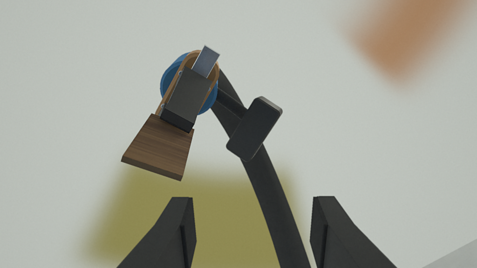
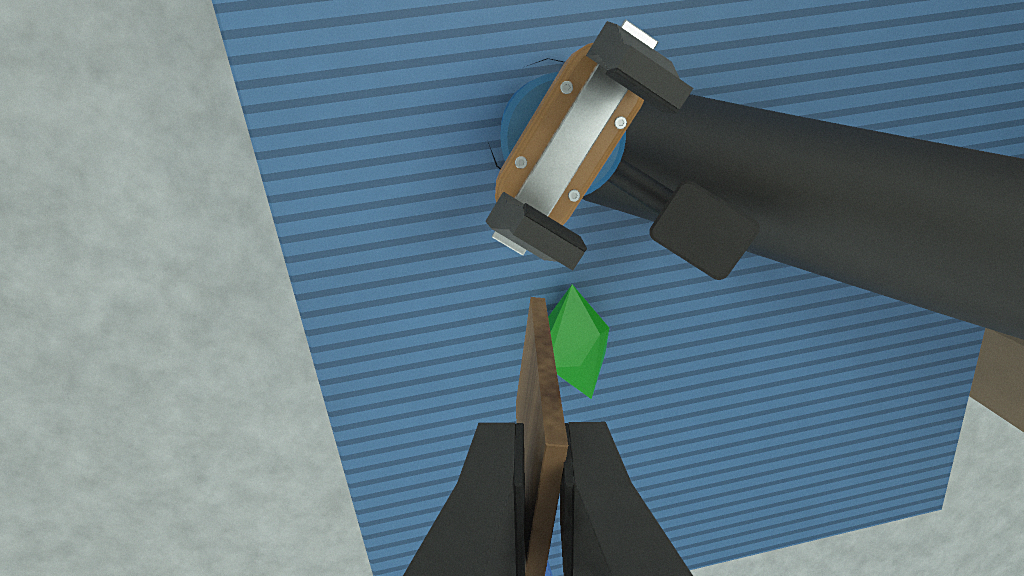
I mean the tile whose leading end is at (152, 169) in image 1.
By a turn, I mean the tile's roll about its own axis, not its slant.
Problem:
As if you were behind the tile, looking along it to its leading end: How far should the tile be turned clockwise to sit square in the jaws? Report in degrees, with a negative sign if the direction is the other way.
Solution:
-8

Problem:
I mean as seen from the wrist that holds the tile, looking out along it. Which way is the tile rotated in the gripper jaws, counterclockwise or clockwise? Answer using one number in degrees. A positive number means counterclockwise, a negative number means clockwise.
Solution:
-8

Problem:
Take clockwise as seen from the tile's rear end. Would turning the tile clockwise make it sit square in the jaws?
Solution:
no
